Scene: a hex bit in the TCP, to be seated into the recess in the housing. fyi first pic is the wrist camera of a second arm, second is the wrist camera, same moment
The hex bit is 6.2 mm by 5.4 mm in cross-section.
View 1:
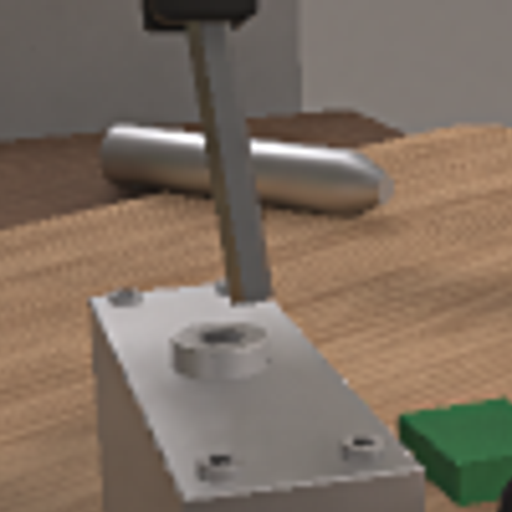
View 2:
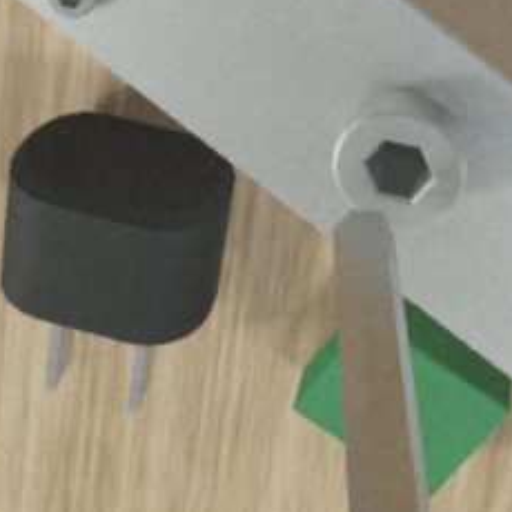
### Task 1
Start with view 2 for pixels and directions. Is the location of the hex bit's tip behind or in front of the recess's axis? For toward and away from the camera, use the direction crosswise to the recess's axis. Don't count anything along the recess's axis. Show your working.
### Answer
View 2: tip at (362, 229), recess at (398, 172)
View 1: tip at (252, 302), recess at (219, 335)
Let g be the gap along the axis, d the offset away from view 2's camera, and s the offset to the right in view 2
s ≈ -2.1 mm
In view 2 it looks 6.0 mm out along the axis: 0.58 g + 0.81 d + 0.01 s = 6.0
In view 1 it looks 4.3 mm out along the axis: 0.95 g + 0.19 d + 0.25 s = 4.3
Solving: g = 4.2 mm, d = 4.4 mm
Answer: behind

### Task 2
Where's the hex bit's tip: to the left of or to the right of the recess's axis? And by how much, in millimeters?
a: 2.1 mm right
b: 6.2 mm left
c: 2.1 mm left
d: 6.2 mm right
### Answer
c

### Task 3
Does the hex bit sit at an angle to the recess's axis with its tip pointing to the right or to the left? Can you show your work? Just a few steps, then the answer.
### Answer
Tip at (362, 229)
20 mm back along its center line: (379, 407)
If it were straight, that would be at (322, 388)
The difference has a component of 60.7 px to the right
At about 12.34 px/mm, that's 60.7 / 12.34 = 4.9 mm
Its tail end leans asin(4.9 / 20) = 14° that way, so its tip points to the left
Answer: left

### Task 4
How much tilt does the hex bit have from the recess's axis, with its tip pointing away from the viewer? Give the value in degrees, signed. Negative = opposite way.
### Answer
-3
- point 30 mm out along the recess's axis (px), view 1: (209, 118)
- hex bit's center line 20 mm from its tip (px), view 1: (229, 157)
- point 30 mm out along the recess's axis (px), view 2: (344, 410)
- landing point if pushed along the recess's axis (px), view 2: (369, 202)
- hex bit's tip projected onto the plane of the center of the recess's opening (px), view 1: (254, 331)

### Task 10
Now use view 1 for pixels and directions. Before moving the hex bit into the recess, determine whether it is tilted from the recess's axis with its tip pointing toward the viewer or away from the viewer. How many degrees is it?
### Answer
13° toward

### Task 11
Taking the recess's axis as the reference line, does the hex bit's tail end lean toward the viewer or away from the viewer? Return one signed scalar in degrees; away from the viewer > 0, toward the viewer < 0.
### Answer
13
